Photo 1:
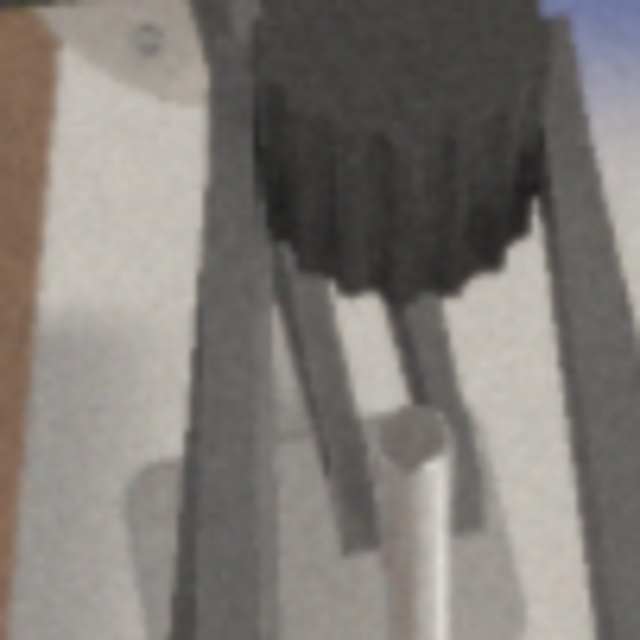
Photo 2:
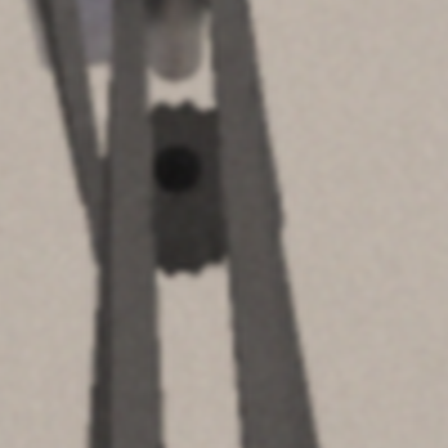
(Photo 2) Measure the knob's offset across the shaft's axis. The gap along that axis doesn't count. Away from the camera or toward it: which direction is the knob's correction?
Away from the camera.
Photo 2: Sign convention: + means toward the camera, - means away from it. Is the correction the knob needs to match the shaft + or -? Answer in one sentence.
The correction is -.
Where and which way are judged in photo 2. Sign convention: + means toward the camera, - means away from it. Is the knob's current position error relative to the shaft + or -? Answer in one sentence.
The error is +.
